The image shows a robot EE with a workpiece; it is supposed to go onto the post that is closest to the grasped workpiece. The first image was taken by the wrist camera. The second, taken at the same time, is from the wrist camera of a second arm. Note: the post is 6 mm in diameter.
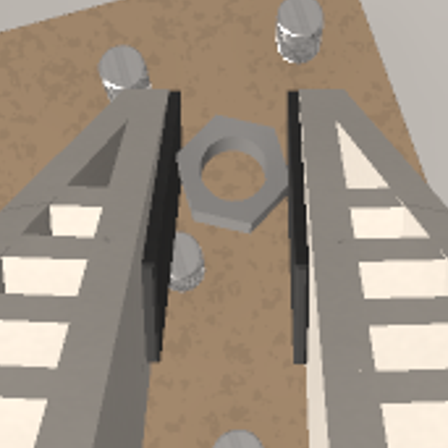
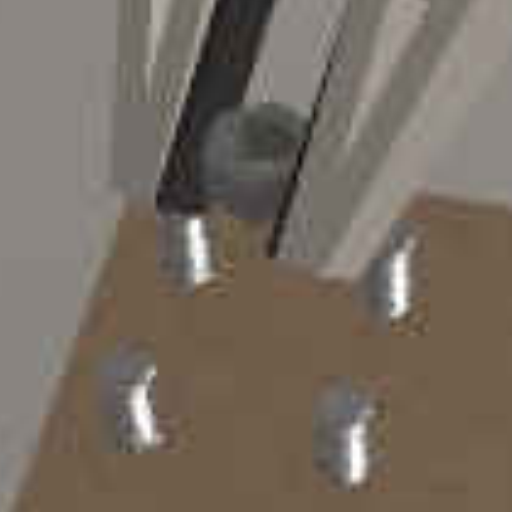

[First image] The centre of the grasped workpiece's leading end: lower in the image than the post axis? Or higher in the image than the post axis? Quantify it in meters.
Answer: higher, 0.0022 m
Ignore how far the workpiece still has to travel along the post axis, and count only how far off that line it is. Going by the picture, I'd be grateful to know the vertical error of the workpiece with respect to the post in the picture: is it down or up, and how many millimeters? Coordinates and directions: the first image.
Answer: Up, 2.2 mm
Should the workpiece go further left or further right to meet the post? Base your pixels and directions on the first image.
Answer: left
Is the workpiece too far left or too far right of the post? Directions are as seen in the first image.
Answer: right
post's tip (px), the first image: [176, 254]
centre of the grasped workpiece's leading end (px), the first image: [233, 181]
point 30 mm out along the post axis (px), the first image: [156, 198]
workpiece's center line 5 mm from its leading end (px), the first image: [233, 168]
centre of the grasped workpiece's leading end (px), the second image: [264, 186]
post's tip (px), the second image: [343, 404]
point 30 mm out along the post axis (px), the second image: [345, 182]
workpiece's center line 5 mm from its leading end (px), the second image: [261, 142]
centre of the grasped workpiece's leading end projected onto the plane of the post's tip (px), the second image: [272, 391]
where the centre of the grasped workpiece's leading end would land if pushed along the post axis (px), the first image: [238, 237]
